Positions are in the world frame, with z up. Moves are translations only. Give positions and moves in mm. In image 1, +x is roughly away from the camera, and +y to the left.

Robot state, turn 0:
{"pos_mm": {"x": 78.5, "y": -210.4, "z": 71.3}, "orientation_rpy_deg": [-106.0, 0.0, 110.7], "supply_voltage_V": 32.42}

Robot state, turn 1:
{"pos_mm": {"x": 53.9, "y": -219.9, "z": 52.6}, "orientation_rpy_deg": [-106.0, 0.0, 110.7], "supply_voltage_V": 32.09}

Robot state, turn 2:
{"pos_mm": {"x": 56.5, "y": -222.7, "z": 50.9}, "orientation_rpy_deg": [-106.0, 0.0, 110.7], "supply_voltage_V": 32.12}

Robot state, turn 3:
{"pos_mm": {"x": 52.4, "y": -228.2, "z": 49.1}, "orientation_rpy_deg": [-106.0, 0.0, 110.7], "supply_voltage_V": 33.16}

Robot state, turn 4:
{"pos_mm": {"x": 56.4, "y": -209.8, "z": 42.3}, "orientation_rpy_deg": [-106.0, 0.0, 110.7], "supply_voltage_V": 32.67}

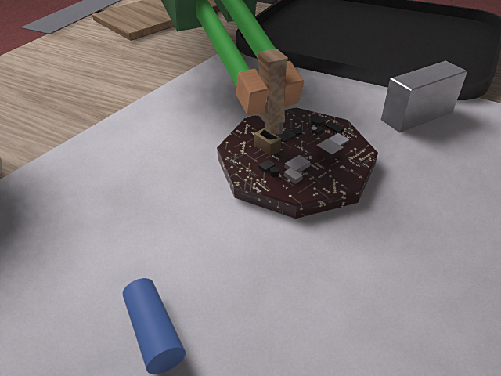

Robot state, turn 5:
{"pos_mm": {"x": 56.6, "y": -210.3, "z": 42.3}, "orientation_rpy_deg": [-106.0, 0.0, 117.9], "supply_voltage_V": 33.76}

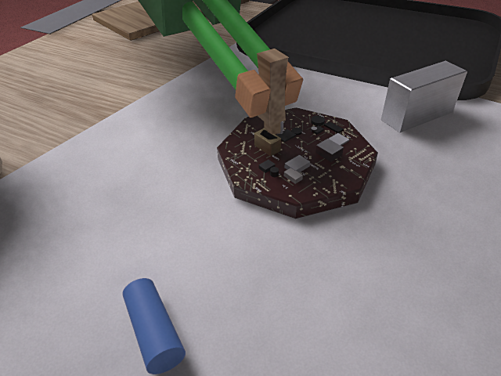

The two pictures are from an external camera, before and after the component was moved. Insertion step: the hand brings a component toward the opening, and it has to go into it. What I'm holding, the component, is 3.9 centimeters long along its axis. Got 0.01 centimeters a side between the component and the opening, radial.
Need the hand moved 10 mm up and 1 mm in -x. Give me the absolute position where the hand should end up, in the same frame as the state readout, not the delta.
{"x": 55.6, "y": -210.3, "z": 52.3}
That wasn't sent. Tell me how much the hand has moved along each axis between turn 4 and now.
{"x": 0.2, "y": -0.5, "z": 0.0}
